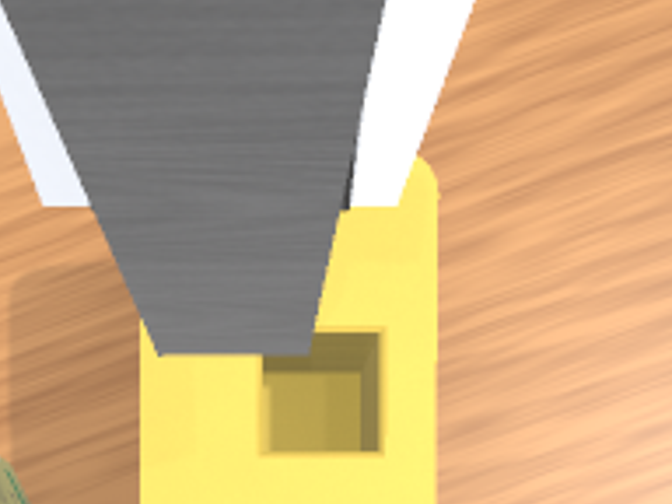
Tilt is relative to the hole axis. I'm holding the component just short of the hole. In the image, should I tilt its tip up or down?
Down
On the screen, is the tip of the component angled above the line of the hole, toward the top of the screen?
Yes
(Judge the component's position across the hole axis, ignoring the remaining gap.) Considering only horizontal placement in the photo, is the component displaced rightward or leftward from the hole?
It's displaced leftward.
